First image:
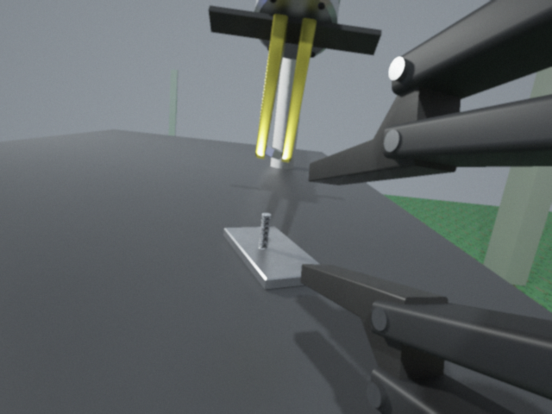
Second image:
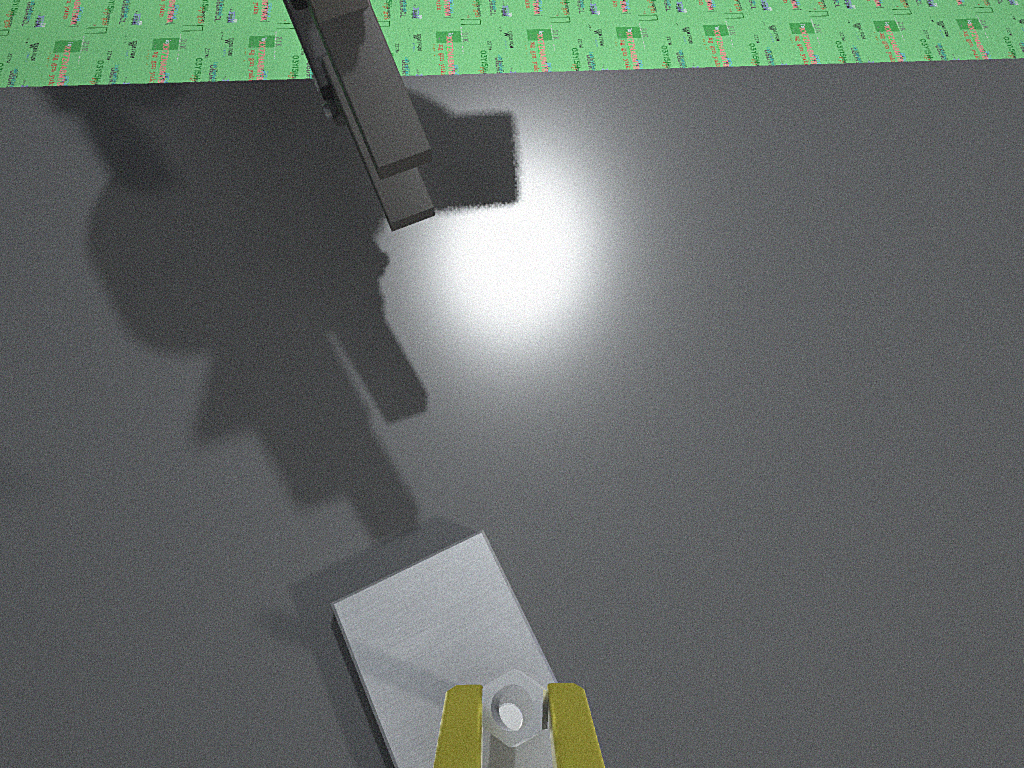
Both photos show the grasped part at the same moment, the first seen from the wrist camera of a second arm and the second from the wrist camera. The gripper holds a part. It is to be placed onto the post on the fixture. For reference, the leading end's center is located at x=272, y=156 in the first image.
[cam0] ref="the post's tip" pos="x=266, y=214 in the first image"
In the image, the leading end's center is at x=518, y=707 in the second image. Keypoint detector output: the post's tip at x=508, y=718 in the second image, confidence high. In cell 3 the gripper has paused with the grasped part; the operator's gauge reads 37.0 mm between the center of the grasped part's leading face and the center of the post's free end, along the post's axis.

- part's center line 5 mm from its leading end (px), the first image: x=275, y=149
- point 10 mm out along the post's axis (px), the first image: x=268, y=199
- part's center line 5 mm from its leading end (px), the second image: x=511, y=707
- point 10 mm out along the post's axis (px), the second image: x=510, y=719
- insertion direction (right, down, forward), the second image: [-0.05, 0.41, 0.91]
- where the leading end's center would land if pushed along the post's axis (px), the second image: x=509, y=709
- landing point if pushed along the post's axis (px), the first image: x=266, y=214

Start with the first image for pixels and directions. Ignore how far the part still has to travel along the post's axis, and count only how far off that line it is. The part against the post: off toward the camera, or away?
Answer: toward the camera

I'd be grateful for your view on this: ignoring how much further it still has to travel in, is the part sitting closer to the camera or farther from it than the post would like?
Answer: closer
